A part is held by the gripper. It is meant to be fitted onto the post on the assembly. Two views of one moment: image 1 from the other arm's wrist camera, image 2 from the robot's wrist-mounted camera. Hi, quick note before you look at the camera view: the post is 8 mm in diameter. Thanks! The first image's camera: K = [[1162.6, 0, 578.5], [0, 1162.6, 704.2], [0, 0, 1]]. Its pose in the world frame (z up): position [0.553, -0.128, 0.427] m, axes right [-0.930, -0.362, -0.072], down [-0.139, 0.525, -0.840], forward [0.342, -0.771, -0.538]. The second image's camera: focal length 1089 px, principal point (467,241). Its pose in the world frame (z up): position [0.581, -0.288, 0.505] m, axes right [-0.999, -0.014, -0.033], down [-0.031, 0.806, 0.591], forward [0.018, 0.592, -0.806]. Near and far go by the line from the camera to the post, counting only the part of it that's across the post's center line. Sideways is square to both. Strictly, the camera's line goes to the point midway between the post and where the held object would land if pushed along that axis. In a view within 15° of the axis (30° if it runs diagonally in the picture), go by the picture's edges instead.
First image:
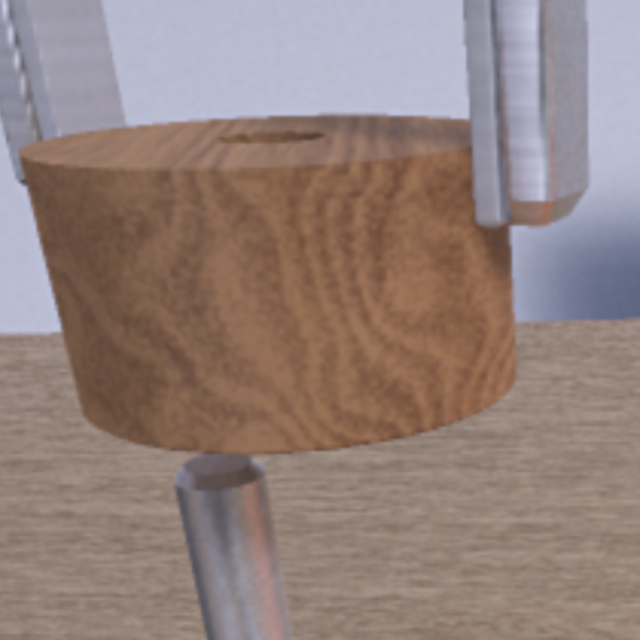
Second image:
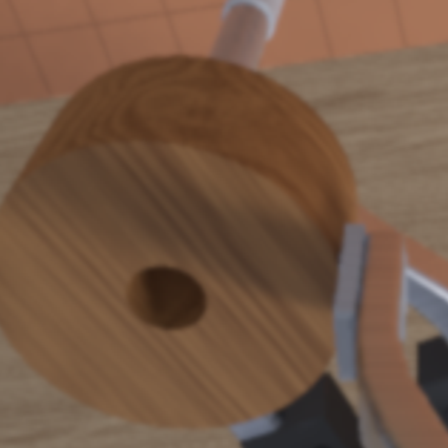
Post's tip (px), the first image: (217,463)
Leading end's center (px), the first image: (305,383)
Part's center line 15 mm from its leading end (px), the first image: (280,201)
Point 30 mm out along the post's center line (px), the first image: (145,78)
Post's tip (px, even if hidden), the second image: (172,219)
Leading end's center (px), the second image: (201,198)
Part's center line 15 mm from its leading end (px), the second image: (176,272)
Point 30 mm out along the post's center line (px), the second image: (112,376)
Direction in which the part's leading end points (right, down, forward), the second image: [-0.01, -0.56, 0.83]
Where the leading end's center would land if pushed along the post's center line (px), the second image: (210,174)
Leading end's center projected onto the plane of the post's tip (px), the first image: (314,445)

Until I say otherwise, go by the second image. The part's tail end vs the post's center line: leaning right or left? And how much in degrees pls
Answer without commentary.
0°

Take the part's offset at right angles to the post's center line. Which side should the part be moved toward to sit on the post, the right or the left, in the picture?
left

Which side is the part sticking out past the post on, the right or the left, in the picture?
right

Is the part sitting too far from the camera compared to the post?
No

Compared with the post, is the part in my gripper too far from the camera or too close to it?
It's too close to the camera.
